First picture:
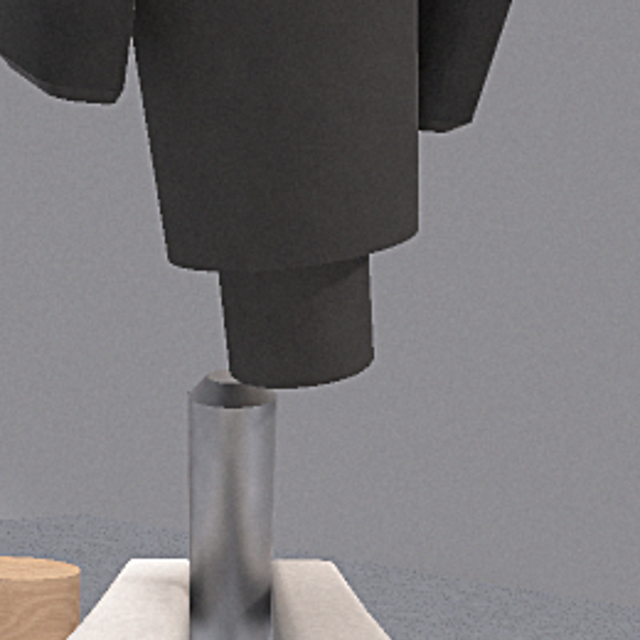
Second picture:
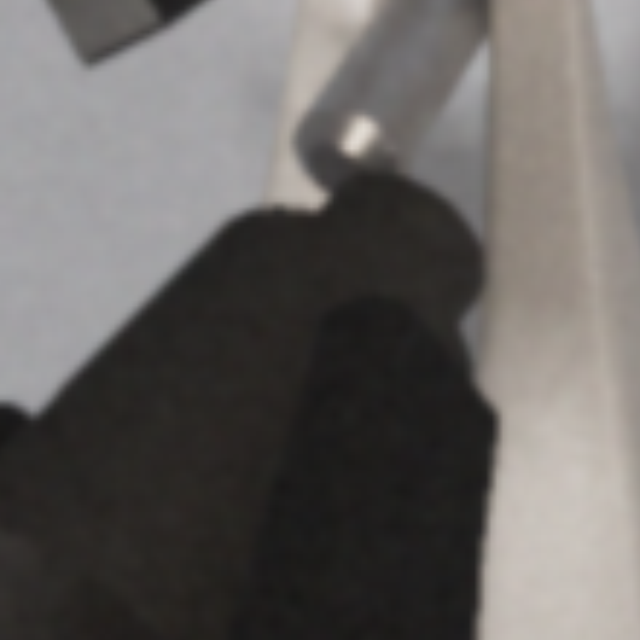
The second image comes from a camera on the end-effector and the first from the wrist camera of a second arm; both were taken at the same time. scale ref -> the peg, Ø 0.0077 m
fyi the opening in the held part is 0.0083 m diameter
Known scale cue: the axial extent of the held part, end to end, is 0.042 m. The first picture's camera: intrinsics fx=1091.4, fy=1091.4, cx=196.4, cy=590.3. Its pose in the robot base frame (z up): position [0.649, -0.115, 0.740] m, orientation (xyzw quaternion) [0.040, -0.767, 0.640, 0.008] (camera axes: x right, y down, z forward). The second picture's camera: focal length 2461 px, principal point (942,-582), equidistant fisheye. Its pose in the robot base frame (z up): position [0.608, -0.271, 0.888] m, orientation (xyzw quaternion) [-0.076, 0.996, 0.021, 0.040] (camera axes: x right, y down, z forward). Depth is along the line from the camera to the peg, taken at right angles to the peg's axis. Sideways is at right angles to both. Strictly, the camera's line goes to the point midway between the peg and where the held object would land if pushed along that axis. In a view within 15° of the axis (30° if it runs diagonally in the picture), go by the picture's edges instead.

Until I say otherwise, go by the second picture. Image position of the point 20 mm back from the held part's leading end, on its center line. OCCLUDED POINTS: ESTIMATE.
(255,429)
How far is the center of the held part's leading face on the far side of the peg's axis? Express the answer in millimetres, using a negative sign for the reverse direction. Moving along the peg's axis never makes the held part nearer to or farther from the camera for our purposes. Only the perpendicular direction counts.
0.4
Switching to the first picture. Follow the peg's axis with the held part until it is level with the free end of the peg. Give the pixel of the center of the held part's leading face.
(300,387)
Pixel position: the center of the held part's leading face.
(301,366)
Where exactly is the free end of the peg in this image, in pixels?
(232,375)
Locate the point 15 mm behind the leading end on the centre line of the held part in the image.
(285,173)
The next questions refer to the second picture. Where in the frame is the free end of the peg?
(335,171)
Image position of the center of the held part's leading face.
(407,242)
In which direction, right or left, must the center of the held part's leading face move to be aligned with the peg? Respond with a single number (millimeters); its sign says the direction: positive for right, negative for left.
-6.4
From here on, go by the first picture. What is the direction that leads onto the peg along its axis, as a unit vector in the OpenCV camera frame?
[0.00, 0.89, 0.46]
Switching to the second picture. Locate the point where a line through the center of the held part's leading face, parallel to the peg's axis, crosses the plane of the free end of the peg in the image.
(416,227)
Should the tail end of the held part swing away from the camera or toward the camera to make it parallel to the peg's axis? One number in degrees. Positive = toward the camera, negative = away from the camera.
4
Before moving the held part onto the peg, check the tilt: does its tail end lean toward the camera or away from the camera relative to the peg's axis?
away
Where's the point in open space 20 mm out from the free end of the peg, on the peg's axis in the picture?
(212,358)
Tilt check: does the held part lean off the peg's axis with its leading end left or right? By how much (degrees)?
6° right
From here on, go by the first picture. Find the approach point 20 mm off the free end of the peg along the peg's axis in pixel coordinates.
(235,120)
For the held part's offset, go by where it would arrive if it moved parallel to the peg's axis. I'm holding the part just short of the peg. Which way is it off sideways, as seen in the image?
Right.
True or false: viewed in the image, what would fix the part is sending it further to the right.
False
